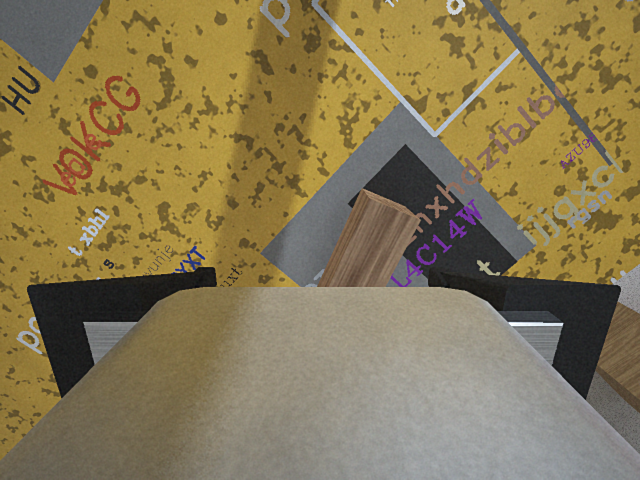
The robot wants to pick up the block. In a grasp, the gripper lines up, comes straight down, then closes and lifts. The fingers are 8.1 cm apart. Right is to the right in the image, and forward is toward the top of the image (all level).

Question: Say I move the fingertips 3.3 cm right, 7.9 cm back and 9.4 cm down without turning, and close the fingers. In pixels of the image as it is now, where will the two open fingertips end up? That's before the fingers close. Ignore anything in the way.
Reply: [311, 320] and [421, 320]

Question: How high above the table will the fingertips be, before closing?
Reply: 2.6 cm

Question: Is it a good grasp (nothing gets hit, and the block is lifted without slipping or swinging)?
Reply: No.

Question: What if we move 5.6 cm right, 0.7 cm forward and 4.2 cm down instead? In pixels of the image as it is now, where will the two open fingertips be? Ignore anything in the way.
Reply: [353, 227] and [515, 227]
